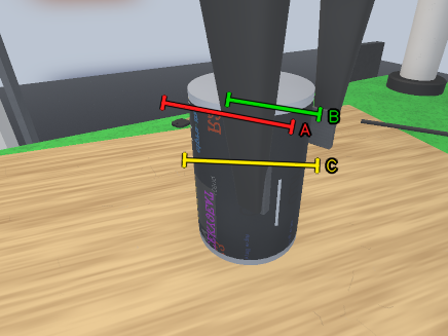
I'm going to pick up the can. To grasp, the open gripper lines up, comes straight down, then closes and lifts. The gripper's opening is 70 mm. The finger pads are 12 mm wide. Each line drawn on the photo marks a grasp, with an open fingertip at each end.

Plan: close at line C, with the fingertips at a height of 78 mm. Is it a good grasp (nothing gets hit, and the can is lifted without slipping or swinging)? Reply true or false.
false
